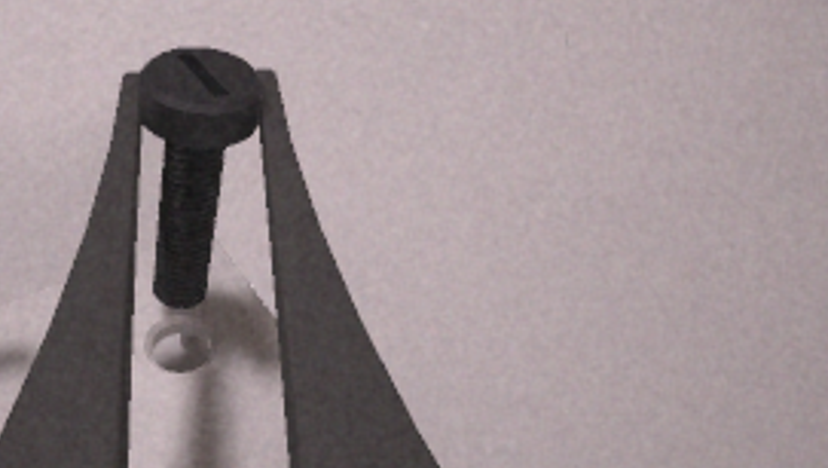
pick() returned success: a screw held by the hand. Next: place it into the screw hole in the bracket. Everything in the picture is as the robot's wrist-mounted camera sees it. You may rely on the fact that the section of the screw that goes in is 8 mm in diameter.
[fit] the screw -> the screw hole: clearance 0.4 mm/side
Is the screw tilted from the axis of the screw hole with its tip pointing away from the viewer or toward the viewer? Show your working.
If it were straight, the screw would be seen about 38° from end-on
It's seen about 46° from end-on
Its rear end leans 46 - 38 = 8° away from the viewer, so its tip points toward the viewer
Final answer: Toward
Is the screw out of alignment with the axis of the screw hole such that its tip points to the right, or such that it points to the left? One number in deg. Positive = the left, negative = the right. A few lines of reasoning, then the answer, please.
Tip at [179, 291]
30 mm back along its center line: [197, 119]
If it were straight, that would be at [171, 137]
The difference has a component of 27.9 px to the right
At about 8.09 px/mm, that's 27.9 / 8.09 = 3.4 mm
Its rear end leans asin(3.4 / 30) = 7° that way, so its tip points to the left
Final answer: 7
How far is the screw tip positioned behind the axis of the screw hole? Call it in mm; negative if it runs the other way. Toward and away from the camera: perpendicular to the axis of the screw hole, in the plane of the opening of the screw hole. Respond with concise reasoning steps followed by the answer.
Tip at [179, 291], screw hole at [180, 344]
Gap along the axis ≈ 3.0 mm
Pushed straight in, it lands at [180, 304]
Its miss has a component of 40.0 px away from the viewer
Scale that way ≈ 5.51 px/mm
Offset = 40.0 / 5.51 = 7.3 mm
Final answer: 7.3
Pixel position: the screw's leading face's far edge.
[177, 273]
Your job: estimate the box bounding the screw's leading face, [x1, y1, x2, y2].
[152, 273, 205, 310]
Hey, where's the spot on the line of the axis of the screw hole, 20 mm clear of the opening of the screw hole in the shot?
[175, 252]
